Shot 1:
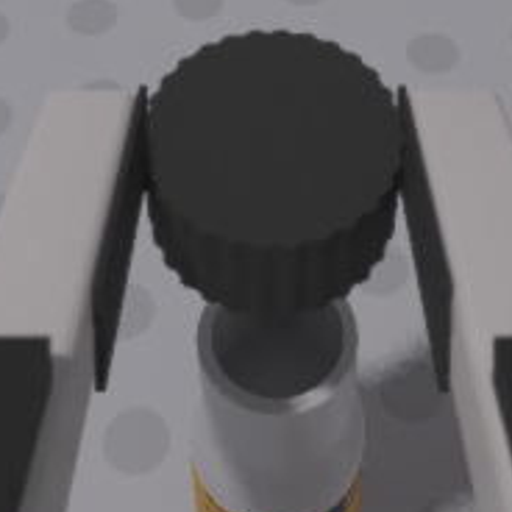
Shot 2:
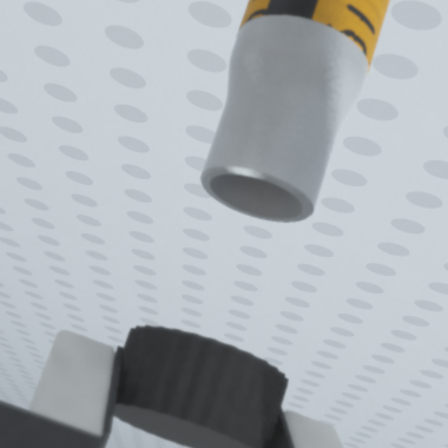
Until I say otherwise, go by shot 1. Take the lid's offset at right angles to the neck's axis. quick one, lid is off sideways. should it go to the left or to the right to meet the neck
to the right
